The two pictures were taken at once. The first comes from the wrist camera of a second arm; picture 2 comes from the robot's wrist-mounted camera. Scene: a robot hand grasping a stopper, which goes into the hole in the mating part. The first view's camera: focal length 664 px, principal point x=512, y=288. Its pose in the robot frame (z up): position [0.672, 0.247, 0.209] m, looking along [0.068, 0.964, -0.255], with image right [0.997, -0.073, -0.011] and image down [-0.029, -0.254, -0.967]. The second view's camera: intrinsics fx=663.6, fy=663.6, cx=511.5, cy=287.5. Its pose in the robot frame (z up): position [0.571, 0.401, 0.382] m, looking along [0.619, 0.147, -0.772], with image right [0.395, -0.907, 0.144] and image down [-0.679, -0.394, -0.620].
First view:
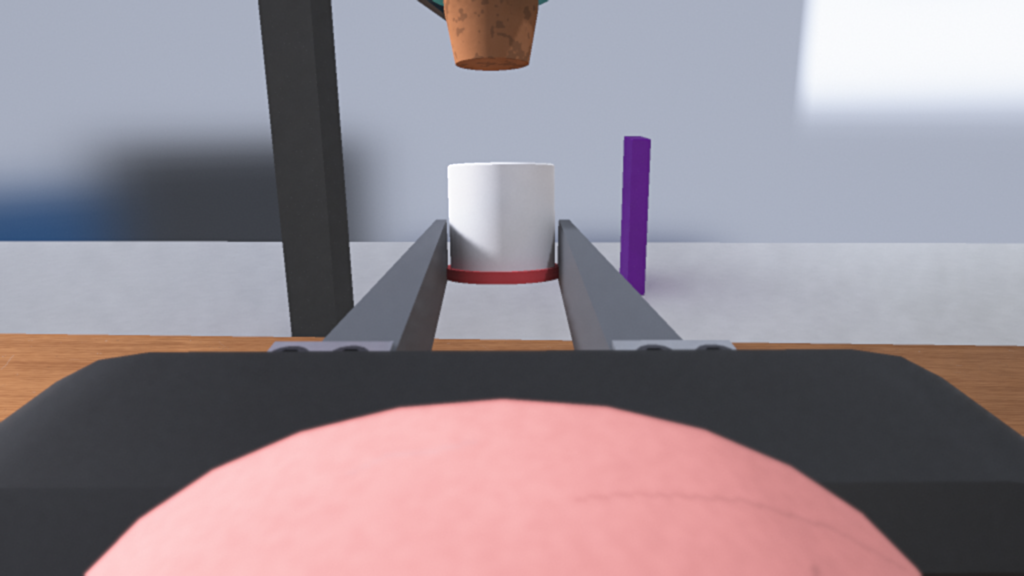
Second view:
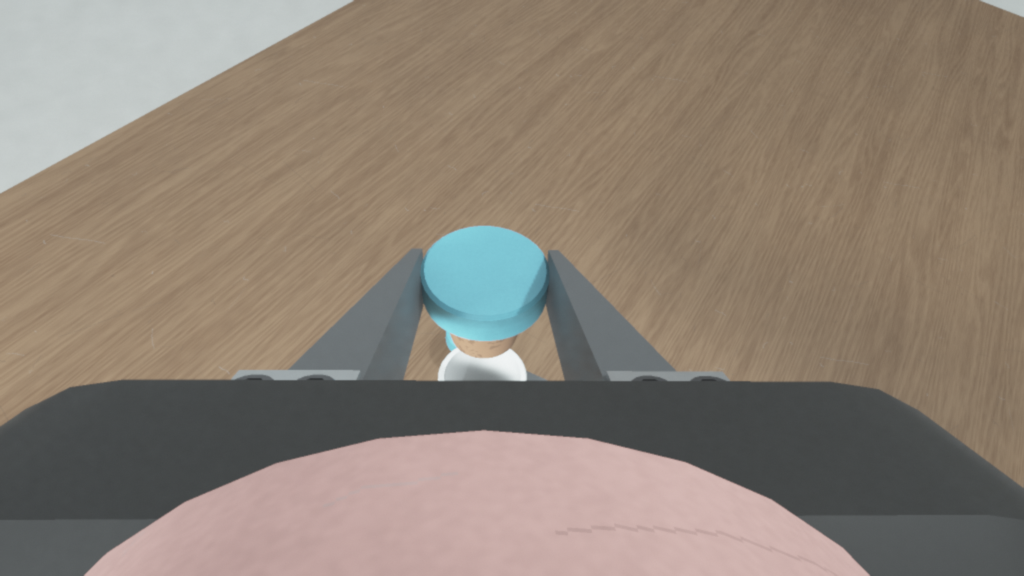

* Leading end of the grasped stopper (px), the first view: x=492, y=64
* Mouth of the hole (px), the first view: x=501, y=165
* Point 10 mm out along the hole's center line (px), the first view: x=500, y=127
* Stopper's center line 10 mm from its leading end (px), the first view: x=491, y=25
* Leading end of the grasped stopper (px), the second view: x=483, y=331
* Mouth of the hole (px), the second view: x=482, y=375
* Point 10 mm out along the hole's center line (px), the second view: x=482, y=357
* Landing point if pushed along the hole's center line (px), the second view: x=483, y=381
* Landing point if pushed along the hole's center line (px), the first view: x=493, y=165

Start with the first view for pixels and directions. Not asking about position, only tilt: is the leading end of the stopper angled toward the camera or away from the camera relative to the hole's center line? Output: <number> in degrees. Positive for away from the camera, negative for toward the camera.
1

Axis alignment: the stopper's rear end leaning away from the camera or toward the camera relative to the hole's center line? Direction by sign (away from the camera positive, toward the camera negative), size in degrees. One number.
-1

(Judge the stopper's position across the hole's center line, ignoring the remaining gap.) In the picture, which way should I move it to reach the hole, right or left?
right

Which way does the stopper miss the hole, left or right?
left

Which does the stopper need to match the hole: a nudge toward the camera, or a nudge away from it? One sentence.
It needs a nudge away from the camera.

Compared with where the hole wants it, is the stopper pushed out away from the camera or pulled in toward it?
Pulled in

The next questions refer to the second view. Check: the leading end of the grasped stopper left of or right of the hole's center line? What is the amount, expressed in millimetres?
0.3 mm right
